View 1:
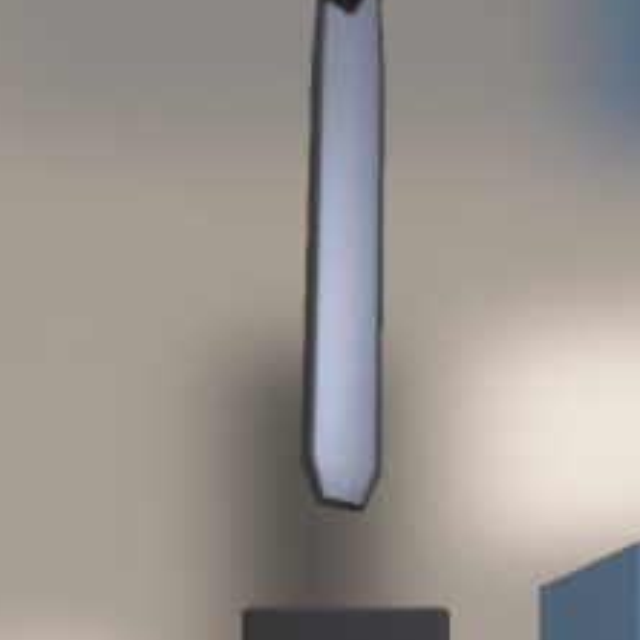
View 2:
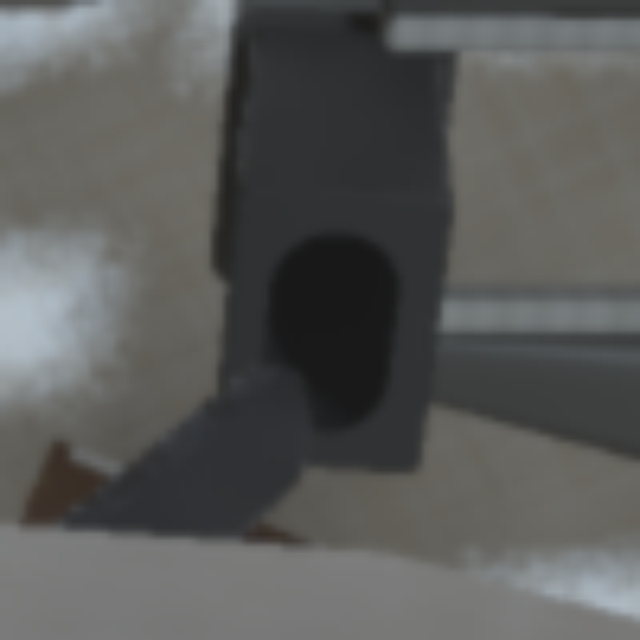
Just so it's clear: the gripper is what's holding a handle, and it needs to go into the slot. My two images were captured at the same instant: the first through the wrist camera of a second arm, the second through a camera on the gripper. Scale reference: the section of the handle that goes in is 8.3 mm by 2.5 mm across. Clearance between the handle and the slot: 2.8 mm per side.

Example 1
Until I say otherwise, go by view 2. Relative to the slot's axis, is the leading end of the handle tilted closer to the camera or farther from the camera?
Farther
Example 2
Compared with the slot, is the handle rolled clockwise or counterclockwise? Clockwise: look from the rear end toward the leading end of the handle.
Counterclockwise
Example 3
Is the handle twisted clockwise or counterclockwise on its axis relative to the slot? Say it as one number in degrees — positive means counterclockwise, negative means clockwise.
+18
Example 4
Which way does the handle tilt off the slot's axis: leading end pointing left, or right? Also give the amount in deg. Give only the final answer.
Right, 21 deg
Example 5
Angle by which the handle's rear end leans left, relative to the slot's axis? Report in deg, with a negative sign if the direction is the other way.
+21
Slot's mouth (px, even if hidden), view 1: (345, 615)
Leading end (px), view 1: (340, 504)
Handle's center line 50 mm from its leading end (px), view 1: (347, 95)
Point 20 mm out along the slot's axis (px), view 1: (345, 402)
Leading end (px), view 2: (296, 406)
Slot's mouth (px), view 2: (329, 334)
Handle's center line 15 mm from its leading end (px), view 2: (197, 491)
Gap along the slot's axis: 10.9 mm
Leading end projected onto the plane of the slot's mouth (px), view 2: (299, 340)
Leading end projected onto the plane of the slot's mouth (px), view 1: (340, 617)
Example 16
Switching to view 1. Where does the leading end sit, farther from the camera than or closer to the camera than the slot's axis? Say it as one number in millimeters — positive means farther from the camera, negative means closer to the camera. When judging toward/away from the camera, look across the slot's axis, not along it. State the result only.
+1.9
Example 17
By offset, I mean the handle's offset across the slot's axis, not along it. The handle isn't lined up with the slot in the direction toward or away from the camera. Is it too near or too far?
Too far
